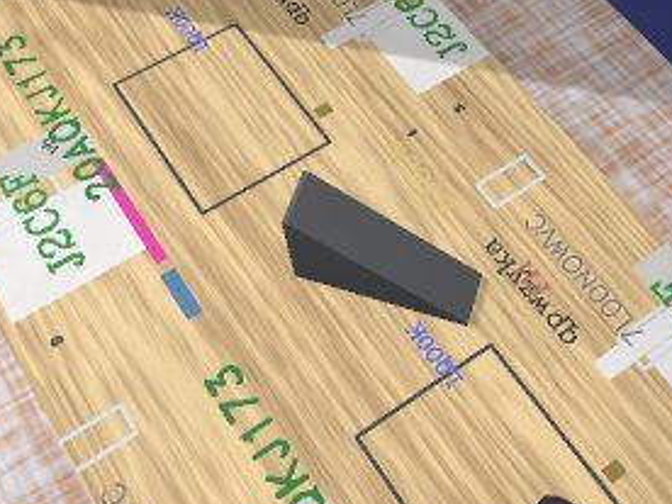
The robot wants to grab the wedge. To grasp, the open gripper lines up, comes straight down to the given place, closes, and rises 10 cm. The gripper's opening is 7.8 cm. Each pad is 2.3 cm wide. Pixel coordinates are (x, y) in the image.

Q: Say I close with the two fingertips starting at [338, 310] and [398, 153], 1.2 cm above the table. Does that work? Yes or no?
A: Yes
